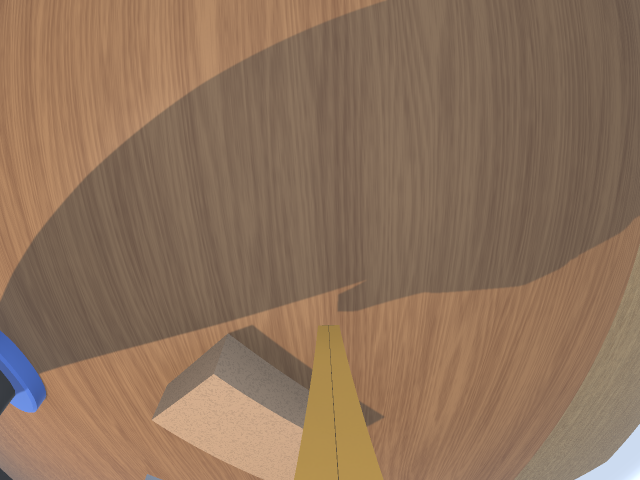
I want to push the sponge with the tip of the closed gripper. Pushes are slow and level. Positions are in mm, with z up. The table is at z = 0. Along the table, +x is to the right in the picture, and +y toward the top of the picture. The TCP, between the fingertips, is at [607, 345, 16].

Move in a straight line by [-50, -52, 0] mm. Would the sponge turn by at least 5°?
Yes.
